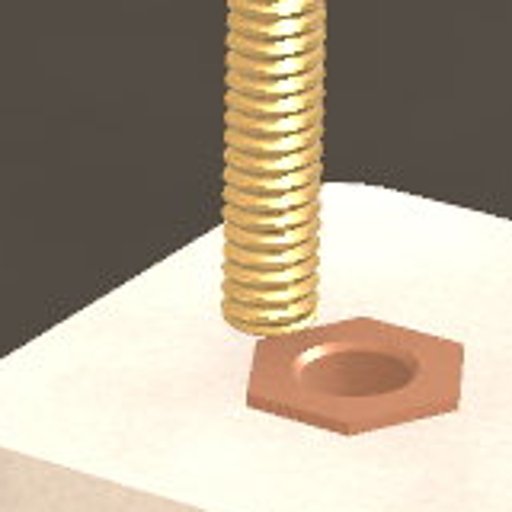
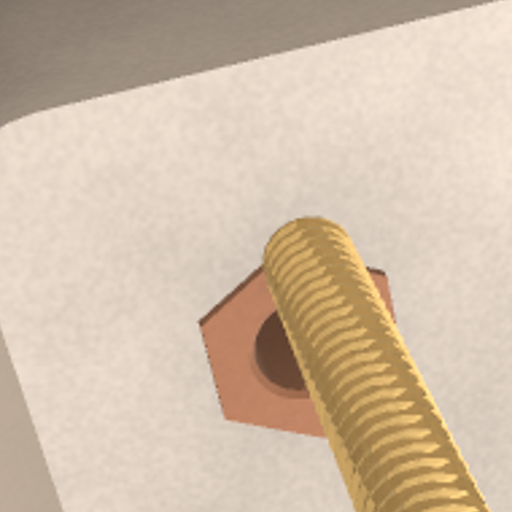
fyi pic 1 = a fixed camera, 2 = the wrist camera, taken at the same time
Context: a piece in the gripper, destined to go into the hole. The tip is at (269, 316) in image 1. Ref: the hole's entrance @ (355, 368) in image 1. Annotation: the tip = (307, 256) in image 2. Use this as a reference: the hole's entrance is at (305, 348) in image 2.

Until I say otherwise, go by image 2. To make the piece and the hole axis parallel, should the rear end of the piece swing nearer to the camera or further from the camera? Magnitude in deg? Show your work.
If it were straight, the piece would be seen about 27° from end-on
It's seen about 30° from end-on
Its rear end leans 30 - 27 = 3° further from the camera, so its tip points nearer to the camera
=> Nearer, 3°
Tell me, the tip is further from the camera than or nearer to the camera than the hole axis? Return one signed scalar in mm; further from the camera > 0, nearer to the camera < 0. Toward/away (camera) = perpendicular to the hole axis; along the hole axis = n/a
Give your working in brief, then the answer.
Image 2: tip at (307, 256), hole at (305, 348)
Image 1: tip at (269, 316), hole at (355, 368)
Let g be the gap along the axis, d the offset away from image 2's camera, and s the offset to the right in image 2
s ≈ 3.4 mm
In image 2 it looks -7.1 mm out along the axis: 0.5 g + 0.87 d - 0.02 s = -7.1
In image 1 it looks 4.3 mm out along the axis: 0.9 g - 0.18 d + 0.41 s = 4.3
Solving: g = 1.4 mm, d = -8.9 mm
=> -8.9
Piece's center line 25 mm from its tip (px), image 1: (275, 32)
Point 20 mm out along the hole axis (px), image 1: (352, 136)
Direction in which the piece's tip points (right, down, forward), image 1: [-0.01, 0.89, 0.45]
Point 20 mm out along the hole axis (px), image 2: (357, 469)
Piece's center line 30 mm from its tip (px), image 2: (398, 458)
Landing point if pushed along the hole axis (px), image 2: (303, 249)
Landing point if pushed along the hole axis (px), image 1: (269, 332)
